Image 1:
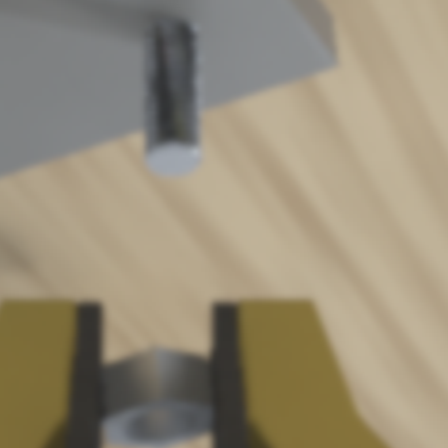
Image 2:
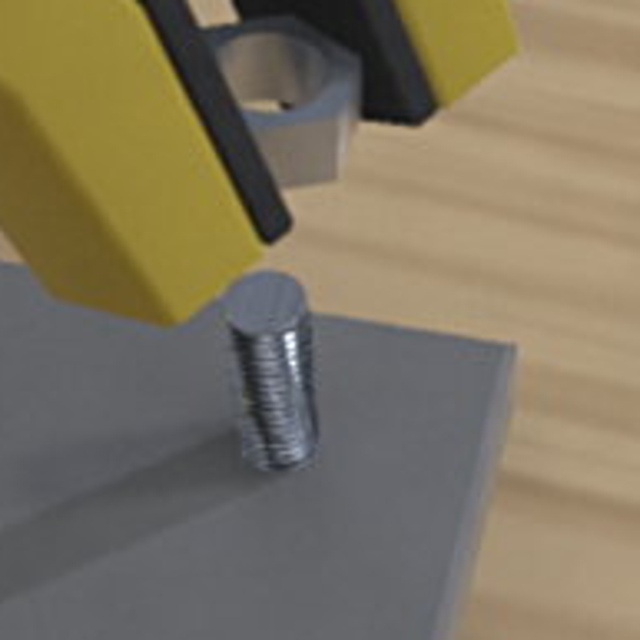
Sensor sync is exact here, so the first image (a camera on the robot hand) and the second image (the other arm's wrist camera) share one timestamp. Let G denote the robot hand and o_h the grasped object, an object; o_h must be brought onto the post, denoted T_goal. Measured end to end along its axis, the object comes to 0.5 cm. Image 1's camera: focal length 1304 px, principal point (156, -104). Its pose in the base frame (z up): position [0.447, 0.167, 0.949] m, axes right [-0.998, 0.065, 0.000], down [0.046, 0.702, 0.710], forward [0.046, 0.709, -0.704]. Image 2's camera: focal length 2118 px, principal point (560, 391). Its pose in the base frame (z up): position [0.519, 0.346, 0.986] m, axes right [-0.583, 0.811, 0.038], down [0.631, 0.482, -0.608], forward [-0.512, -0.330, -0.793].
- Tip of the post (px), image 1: (173, 161)
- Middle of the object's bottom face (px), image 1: (154, 371)
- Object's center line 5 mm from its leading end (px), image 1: (160, 425)
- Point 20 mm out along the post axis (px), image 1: (175, 352)
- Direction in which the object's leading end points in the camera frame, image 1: [-0.11, -0.71, 0.70]
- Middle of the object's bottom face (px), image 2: (268, 139)
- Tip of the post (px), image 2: (264, 300)
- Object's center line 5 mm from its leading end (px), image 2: (269, 72)
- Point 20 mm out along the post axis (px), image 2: (240, 86)
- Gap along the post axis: 20 mm
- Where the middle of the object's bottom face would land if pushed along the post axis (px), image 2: (290, 348)
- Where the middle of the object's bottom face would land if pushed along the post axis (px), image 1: (154, 184)
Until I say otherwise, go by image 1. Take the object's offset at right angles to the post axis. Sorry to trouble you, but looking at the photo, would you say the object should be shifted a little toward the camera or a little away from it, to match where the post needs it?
toward
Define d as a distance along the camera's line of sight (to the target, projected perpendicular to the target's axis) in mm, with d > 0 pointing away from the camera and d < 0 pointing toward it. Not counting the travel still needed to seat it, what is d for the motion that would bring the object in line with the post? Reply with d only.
-4
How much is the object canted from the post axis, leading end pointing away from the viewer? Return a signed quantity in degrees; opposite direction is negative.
0
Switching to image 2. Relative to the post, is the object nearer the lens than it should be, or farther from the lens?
Nearer
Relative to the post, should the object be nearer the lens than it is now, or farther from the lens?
Farther
